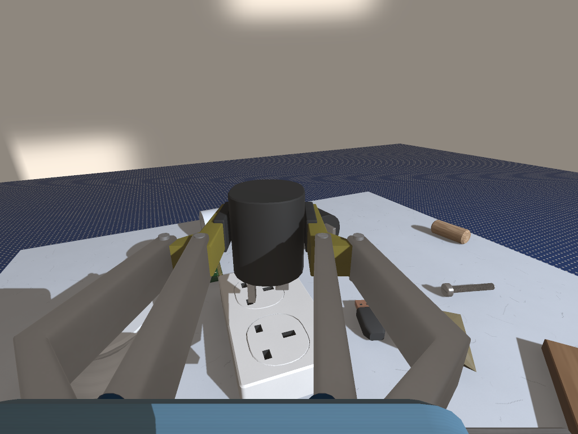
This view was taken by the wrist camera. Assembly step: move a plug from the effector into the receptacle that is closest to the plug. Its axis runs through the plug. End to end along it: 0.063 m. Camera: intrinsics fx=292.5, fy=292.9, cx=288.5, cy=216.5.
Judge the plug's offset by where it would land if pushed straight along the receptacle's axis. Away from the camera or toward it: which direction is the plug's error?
Away from the camera.
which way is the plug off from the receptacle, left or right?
left
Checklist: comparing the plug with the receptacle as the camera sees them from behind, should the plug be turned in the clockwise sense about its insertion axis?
No
